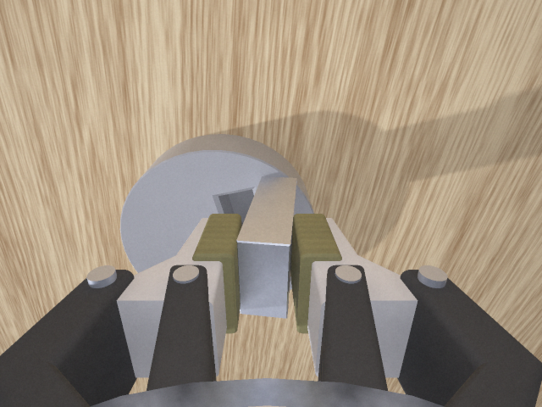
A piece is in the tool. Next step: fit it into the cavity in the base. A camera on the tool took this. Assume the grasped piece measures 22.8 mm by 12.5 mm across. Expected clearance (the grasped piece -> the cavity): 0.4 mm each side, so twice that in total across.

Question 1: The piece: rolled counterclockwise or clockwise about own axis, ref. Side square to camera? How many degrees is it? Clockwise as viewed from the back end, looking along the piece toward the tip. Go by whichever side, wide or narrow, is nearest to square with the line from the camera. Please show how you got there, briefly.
Across its tip, its midline runs from (262, 204) to (295, 206)
Square to the camera, that would run from (262, 202) to (295, 208)
So it's rolled about 9° counterclockwise
So: 9° counterclockwise
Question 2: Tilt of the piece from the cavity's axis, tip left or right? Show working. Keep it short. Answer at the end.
Tip at (278, 205)
30 mm back along its center line: (269, 253)
If it were straight, that would be at (284, 258)
The difference has a component of 15.6 px left
At about 3.56 px/mm, that's 15.6 / 3.56 = 4.4 mm
Its back end leans asin(4.4 / 30) = 8° that way, so its tip points right
So: right
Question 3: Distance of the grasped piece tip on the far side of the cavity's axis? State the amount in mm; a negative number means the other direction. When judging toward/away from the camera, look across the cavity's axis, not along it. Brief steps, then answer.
Tip at (278, 205), cavity at (242, 221)
Gap along the axis ≈ 1.5 mm
Pushed straight in, it lands at (278, 203)
Its miss has a component of 17.6 px toward the camera
Scale that way ≈ 2.25 px/mm
Offset = 17.6 / 2.25 = 7.8 mm
So: -7.8
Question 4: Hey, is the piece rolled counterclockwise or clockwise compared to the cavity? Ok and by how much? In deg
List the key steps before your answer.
Across its tip, its midline runs from (262, 204) to (295, 206)
Matched to the cavity, that would run from (262, 207) to (295, 203)
So it's rolled about 12° clockwise
So: 12° clockwise
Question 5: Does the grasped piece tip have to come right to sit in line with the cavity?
no
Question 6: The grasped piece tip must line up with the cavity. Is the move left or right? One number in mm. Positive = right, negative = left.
-13.6
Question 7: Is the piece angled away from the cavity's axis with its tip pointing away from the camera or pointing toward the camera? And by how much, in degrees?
3° away
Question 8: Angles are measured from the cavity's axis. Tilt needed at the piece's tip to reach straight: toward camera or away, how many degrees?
Toward, 3°
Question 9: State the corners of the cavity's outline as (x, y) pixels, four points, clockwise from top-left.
(217, 198), (252, 191), (265, 242), (234, 247)
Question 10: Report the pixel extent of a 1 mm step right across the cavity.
2.6
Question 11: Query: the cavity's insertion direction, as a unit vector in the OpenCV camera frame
[-0.02, -0.46, 0.89]
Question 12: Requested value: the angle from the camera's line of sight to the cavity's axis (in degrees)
33
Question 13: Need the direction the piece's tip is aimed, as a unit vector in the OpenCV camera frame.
[0.13, -0.42, 0.90]
